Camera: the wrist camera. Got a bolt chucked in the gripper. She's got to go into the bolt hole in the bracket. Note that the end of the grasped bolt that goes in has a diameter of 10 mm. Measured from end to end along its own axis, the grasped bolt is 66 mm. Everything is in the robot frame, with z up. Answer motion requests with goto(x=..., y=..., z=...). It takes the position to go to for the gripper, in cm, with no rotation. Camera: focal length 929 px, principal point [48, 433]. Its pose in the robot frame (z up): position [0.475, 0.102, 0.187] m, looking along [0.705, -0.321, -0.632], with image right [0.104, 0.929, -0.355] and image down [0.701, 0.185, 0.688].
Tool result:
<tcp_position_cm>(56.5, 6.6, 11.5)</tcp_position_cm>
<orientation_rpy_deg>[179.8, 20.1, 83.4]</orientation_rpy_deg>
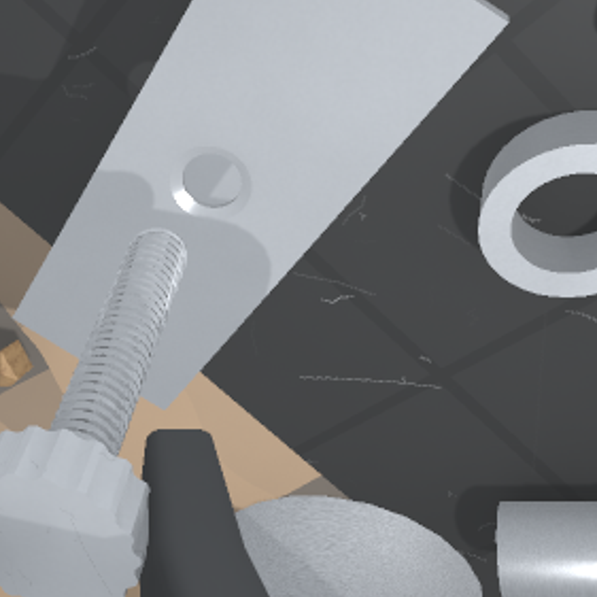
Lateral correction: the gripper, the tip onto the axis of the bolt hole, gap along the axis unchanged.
goto(x=56.3, y=7.0, z=11.5)

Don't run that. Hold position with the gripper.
goto(x=56.5, y=6.6, z=11.5)
